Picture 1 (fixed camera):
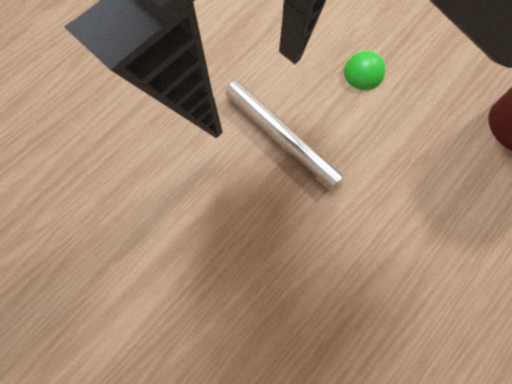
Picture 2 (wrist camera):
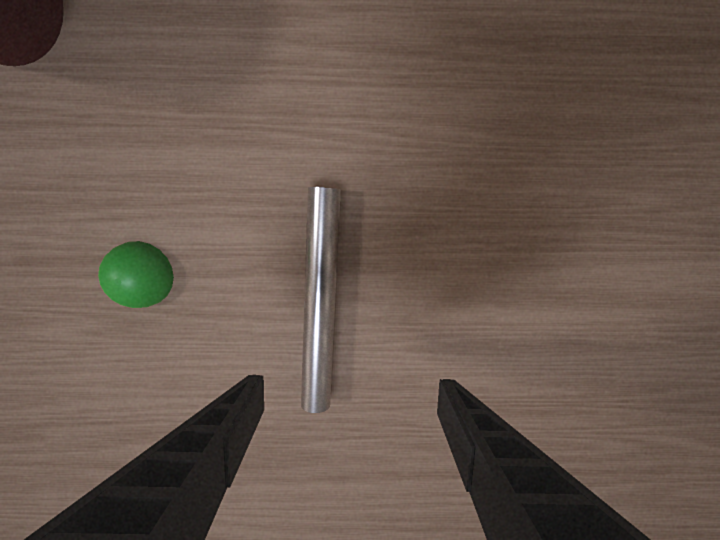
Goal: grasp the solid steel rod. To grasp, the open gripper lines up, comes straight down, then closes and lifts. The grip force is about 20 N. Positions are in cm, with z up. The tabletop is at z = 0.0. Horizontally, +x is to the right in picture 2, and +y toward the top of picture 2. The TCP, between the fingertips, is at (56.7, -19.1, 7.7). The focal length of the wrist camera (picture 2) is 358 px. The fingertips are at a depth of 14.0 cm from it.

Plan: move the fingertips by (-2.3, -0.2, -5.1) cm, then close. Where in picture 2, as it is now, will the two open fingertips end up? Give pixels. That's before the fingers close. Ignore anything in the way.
(245, 345) and (373, 348)

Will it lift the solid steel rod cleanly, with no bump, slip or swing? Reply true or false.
false
